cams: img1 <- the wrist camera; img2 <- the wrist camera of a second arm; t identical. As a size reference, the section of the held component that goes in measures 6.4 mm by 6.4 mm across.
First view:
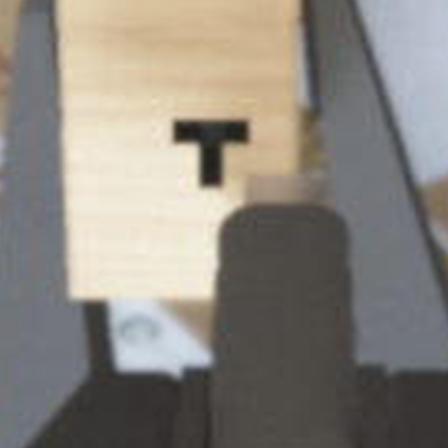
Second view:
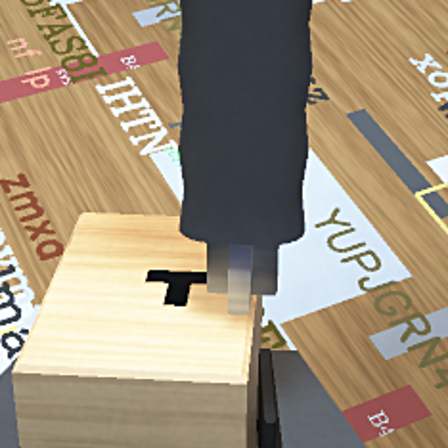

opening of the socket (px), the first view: (210, 154)
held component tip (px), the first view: (283, 206)
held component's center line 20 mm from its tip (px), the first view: (283, 330)
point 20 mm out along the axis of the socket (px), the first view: (201, 283)
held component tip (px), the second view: (241, 299)
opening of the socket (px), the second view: (178, 287)
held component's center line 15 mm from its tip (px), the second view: (243, 139)
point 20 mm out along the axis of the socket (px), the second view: (175, 83)
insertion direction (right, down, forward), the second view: [0.00, 0.86, 0.51]
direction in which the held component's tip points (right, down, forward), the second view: [-0.01, 0.89, 0.46]
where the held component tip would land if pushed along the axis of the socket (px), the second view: (240, 313)
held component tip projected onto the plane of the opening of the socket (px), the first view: (283, 197)

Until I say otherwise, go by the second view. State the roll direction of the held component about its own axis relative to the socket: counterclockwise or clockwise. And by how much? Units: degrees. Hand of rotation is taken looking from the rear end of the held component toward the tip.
0 degrees

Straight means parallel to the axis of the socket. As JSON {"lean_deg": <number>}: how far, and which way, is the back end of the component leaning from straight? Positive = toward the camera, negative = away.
{"lean_deg": -3}

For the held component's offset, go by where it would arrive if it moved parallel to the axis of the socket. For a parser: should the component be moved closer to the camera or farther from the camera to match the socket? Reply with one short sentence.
It should be moved farther from the camera.

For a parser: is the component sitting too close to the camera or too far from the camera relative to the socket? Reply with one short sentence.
It is too close to the camera.

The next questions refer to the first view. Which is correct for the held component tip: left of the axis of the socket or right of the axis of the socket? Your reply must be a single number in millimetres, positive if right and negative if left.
+6

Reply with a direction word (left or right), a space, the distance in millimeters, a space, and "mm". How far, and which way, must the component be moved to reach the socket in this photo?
left 6 mm
